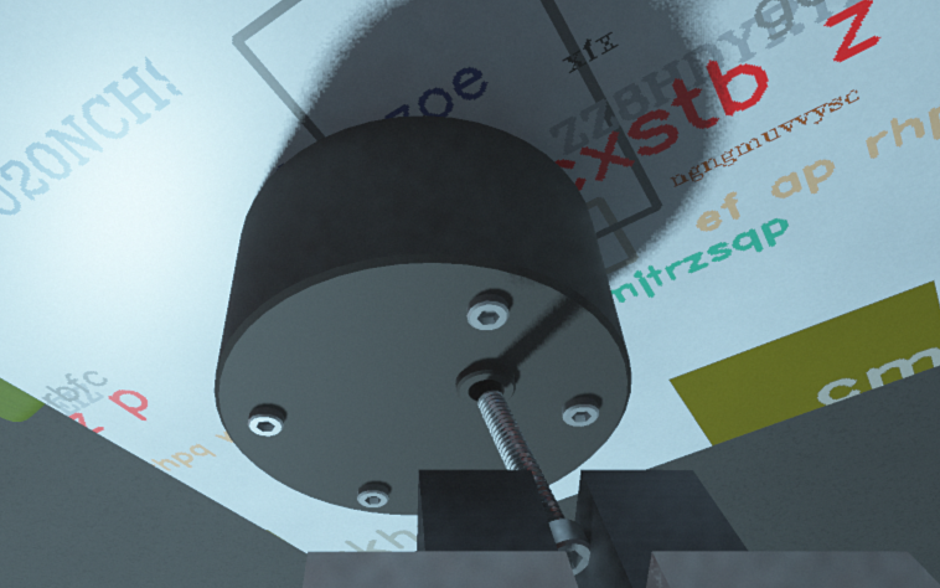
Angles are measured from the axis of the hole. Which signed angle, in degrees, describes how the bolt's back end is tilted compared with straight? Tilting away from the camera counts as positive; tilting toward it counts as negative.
-14°
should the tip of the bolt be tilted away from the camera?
no
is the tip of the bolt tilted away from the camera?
yes
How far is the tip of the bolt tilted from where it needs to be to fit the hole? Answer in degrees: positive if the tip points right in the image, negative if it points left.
-12°
